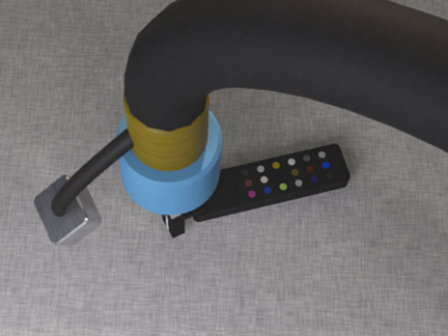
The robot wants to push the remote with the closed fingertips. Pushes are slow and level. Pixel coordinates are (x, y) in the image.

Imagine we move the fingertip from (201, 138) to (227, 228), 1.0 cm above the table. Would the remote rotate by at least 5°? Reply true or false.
true

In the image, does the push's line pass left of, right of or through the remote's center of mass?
Left of it

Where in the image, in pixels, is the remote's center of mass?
(267, 182)

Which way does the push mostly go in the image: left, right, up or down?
down
